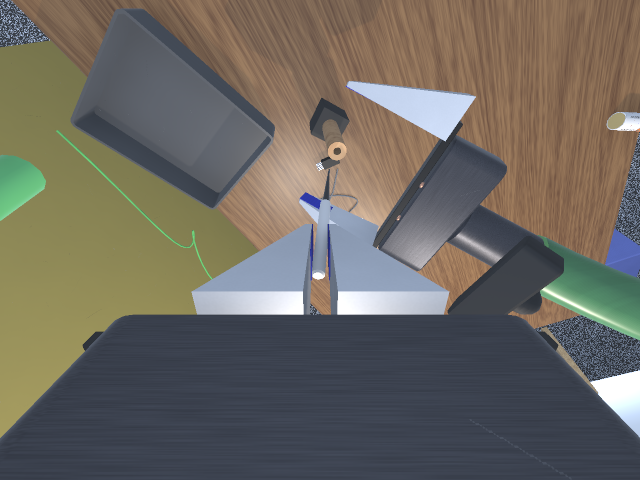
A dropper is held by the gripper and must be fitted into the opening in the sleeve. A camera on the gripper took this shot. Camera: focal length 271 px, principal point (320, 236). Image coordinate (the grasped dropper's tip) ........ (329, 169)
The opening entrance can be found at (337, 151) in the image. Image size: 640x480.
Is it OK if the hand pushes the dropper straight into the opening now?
Not yet. Tilt the dropper's tail end 8° right, pivoting on its leading end. Shift the dropper 0.0105 m right and 0.0010 m to the near side. Then slide it straight in.
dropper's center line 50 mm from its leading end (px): (325, 203)
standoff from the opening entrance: 0.0272 m
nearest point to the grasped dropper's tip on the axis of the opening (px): (341, 164)
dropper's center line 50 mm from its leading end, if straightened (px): (336, 202)
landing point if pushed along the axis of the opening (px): (326, 155)
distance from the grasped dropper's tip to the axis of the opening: 0.0105 m
